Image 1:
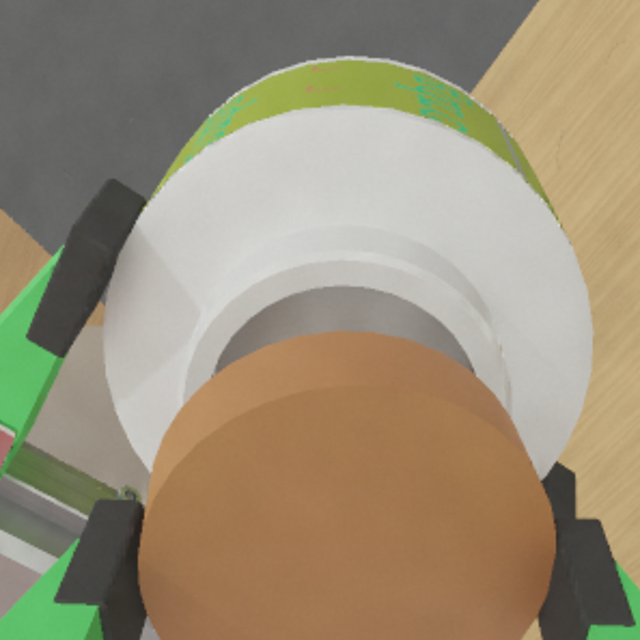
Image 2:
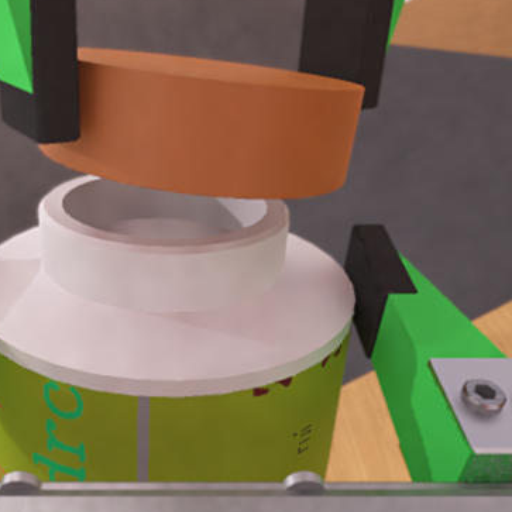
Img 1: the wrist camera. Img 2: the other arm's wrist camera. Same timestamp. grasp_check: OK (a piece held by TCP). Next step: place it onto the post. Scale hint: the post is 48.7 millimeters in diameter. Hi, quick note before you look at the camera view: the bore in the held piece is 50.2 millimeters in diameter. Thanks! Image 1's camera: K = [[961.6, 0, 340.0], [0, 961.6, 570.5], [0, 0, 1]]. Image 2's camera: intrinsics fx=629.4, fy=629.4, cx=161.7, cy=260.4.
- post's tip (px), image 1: [344, 419]
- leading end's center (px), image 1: [340, 509]
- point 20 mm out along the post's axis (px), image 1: [340, 493]
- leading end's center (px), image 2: [191, 157]
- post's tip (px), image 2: [164, 200]
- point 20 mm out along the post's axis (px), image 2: [167, 96]
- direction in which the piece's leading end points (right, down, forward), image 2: [-0.11, 0.93, 0.35]
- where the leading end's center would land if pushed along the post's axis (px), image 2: [188, 213]
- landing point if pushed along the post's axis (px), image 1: [342, 471]
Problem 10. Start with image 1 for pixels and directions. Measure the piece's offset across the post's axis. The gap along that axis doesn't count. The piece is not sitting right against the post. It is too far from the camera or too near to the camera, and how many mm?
Too far from the camera, by 9 mm.
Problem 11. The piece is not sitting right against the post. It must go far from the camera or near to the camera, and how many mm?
Near to the camera, by 9 mm.
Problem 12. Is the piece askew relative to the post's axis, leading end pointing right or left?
left
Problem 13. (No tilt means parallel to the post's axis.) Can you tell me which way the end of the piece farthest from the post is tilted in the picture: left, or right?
Right
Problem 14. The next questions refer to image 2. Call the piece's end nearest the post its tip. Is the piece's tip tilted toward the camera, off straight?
Yes.
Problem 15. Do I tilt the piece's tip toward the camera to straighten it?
No.
